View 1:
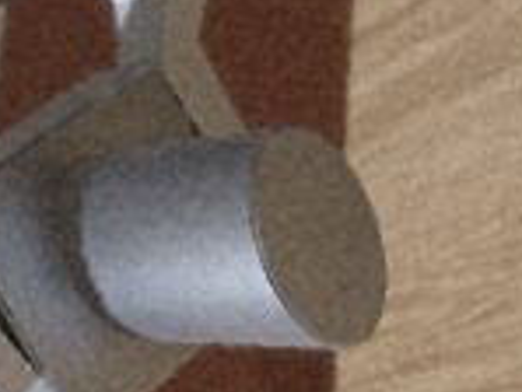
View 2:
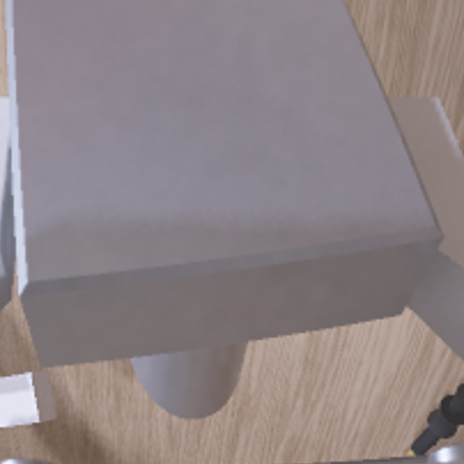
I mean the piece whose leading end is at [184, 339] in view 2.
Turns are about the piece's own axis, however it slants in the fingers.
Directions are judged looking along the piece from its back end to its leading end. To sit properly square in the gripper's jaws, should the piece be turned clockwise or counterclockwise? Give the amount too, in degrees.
8° clockwise
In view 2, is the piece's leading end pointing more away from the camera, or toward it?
away
